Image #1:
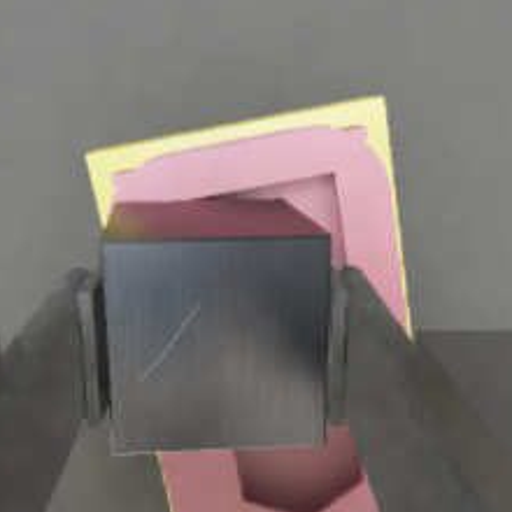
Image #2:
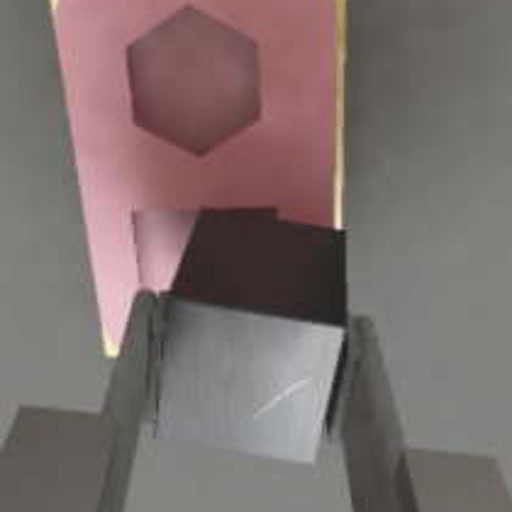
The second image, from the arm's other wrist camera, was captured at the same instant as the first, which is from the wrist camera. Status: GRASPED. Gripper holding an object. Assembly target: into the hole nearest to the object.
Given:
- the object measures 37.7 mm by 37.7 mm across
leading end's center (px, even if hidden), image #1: [200, 281]
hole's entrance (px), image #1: [264, 269]
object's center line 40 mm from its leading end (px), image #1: [214, 332]
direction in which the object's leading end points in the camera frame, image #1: [-0.08, -0.28, 0.96]
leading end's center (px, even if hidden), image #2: [263, 281]
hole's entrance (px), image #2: [208, 275]
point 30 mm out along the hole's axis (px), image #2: [202, 329]
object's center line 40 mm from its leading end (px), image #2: [249, 361]
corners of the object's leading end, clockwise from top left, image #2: [203, 207], [343, 230], [318, 348], [190, 327]
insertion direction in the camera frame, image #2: [0.00, -0.51, 0.86]
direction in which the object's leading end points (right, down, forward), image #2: [0.09, -0.52, 0.85]
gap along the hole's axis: 3.7 mm
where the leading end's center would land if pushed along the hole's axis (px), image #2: [263, 275]
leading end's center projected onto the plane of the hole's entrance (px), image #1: [201, 277]
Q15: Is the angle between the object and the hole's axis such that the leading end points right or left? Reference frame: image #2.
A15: right
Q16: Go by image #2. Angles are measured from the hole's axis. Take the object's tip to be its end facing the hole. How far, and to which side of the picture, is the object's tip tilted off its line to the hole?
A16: 5° to the right
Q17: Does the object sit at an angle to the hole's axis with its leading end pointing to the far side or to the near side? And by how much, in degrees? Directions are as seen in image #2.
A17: near side, 1 degree
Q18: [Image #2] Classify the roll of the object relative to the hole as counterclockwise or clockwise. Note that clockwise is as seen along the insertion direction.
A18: clockwise
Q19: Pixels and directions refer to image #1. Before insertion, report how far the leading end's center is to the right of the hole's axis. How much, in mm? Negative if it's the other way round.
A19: -14.9
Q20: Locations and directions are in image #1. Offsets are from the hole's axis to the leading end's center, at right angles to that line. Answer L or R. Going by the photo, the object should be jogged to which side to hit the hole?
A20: R
